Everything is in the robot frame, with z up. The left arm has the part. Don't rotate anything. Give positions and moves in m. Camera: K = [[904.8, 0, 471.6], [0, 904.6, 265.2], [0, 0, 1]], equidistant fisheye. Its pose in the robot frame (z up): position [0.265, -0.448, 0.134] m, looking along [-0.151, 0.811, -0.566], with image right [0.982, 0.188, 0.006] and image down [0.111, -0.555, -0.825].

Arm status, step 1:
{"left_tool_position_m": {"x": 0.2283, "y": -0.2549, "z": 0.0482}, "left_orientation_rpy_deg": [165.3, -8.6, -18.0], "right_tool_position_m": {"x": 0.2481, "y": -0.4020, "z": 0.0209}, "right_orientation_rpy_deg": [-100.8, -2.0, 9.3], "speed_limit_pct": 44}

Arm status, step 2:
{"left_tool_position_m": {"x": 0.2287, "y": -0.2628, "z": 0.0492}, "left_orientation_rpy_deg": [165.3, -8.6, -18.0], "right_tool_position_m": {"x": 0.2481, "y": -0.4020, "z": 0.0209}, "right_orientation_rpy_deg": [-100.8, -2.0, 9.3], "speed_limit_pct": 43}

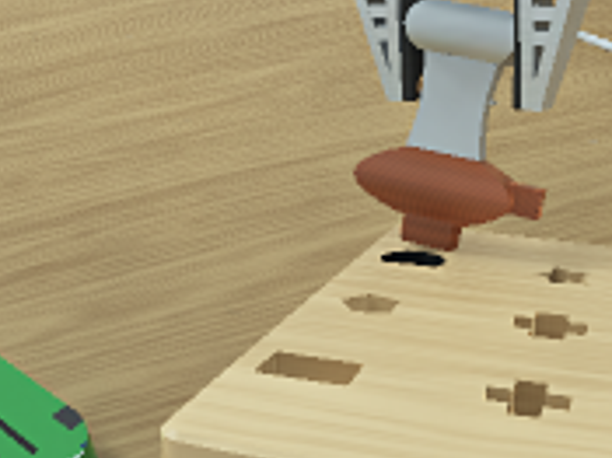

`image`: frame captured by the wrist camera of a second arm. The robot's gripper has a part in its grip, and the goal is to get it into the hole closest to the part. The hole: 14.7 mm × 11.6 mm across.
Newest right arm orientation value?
[-100.8, -2.0, 9.3]
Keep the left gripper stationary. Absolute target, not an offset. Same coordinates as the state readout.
{"x": 0.2287, "y": -0.2628, "z": 0.0492}
